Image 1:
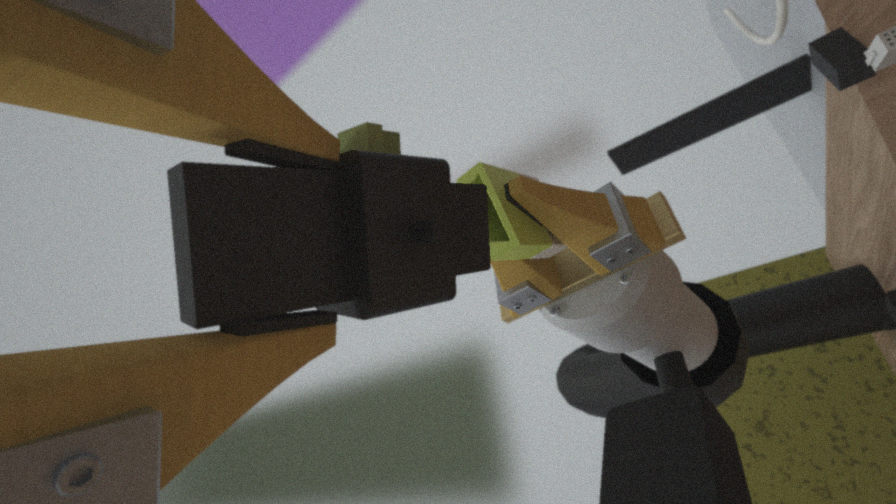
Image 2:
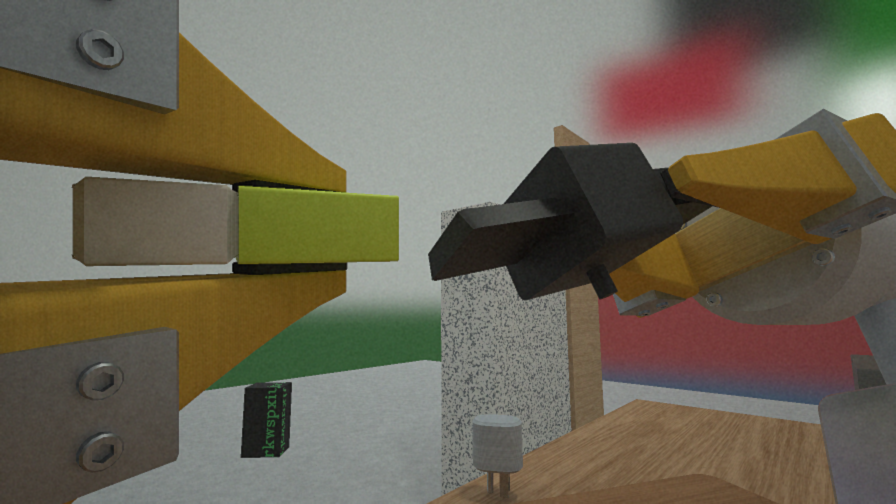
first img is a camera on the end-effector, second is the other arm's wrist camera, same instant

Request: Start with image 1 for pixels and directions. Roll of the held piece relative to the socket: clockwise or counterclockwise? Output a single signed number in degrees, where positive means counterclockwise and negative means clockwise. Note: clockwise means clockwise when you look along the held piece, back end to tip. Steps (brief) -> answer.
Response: Across its tip, its midline runs from (479, 188) to (483, 266)
Matched to the socket, that would run from (466, 194) to (497, 262)
So it's rolled about 27° clockwise
So: -27
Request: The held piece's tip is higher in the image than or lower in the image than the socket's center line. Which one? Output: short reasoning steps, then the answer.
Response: Tip at (481, 227), socket at (486, 210)
Gap along the axis ≈ 13.7 mm
Pushed straight in, it lands at (503, 228)
Its miss has a component of 16.3 px down in the image
Scale that way ≈ 2.93 px/mm
Offset = 16.3 / 2.93 = 5.6 mm
So: lower
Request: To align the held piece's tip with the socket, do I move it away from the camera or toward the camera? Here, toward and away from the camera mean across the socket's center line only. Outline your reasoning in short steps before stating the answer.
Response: Image 1: tip at (481, 227), socket at (486, 210)
Image 2: tip at (445, 246), socket at (372, 231)
Let g be the gap along the axis, d the offset away from image 1's camera, and s the offset downward in image 1
s ≈ 5.6 mm
In image 1 it looks 0.8 mm out along the axis: 0.54 g + 0.84 d - 0.03 s = 0.8
In image 2 it looks 15.8 mm out along the axis: 0.95 g - 0.18 d + 0.24 s = 15.8
Solving: g = 13.8 mm, d = -7.7 mm
So: away
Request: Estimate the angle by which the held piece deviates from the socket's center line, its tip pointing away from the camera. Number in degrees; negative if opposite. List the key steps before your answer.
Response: Tip at (481, 227)
50 mm back along its center line: (338, 236)
If it were straight, that would be at (356, 220)
The difference has a component of 18.4 px away from the camera
At about 2.92 px/mm, that's 18.4 / 2.92 = 6.3 mm
Its back end leans asin(6.3 / 50) = 7° that way, so its tip points toward the camera
So: -7
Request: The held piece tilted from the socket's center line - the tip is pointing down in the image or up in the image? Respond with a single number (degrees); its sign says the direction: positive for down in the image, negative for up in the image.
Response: -5
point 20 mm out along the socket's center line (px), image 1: (451, 206)
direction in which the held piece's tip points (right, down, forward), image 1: [0.71, -0.08, 0.70]
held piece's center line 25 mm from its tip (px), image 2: (535, 230)
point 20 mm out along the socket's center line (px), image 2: (451, 233)
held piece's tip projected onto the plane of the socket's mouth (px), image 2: (385, 245)
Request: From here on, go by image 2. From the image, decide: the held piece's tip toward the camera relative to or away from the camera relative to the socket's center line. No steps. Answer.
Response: toward
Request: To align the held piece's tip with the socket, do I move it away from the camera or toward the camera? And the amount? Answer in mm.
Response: away, 9.0 mm
